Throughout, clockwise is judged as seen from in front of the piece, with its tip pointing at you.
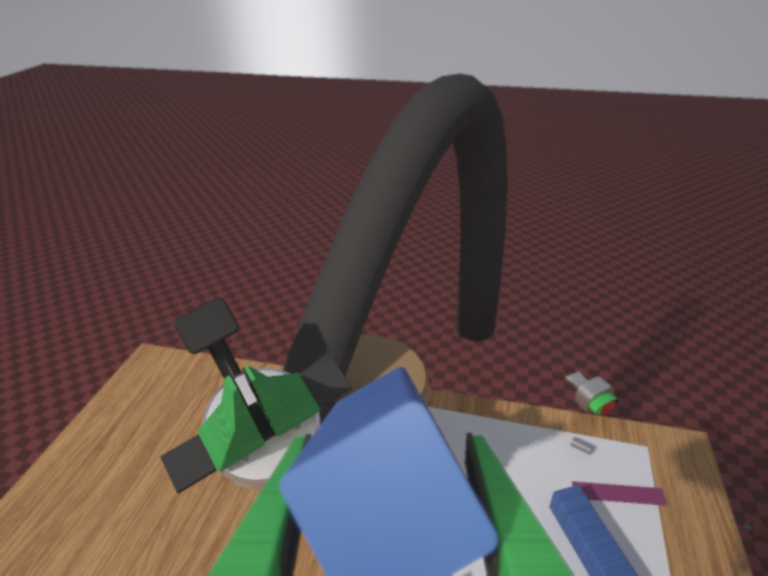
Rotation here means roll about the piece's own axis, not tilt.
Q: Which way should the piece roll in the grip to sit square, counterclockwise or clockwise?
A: Counterclockwise

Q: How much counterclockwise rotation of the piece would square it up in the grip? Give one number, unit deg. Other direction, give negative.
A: 29.3
